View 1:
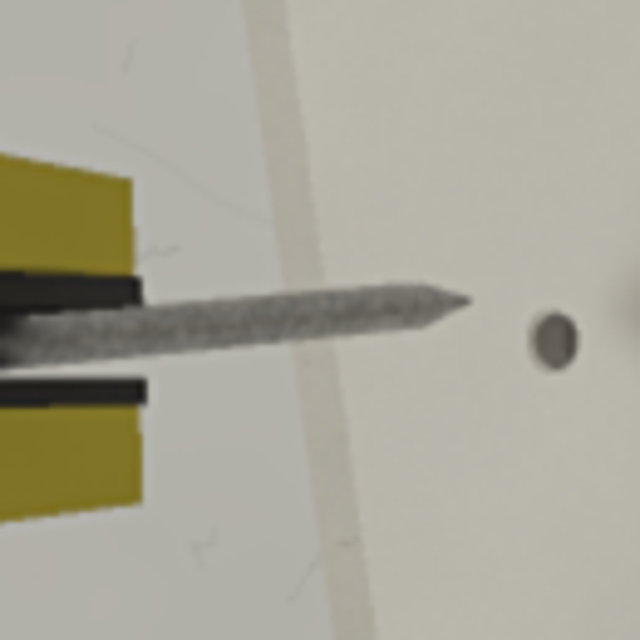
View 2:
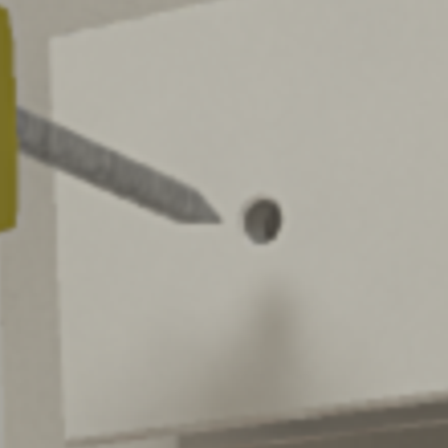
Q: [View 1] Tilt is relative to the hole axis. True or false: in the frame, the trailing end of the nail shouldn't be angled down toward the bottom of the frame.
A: True
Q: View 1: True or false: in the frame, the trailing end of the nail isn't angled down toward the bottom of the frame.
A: False
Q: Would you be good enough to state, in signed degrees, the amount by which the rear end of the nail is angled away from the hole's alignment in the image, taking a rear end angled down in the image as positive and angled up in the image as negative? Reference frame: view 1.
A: +2°
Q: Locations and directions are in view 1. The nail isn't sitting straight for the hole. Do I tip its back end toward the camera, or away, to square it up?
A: Toward
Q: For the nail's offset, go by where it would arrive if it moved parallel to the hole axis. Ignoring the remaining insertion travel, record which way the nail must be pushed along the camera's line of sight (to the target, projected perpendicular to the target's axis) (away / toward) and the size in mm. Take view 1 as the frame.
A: Away, 1.1 mm
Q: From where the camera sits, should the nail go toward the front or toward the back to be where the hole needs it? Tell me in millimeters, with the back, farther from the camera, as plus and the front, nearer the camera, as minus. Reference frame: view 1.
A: +1.1 mm
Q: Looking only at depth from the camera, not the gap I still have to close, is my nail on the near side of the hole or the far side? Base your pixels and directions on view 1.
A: It's on the near side.
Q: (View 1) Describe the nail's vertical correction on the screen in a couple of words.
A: Move it down
